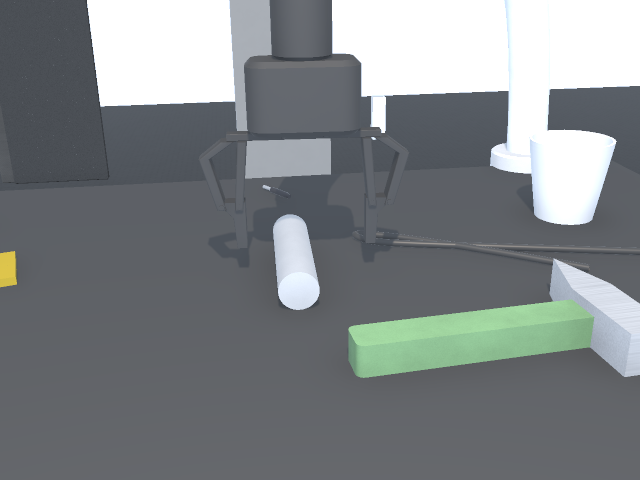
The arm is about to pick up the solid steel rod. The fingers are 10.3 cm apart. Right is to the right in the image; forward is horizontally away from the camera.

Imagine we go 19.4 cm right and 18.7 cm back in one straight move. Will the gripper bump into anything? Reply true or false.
true
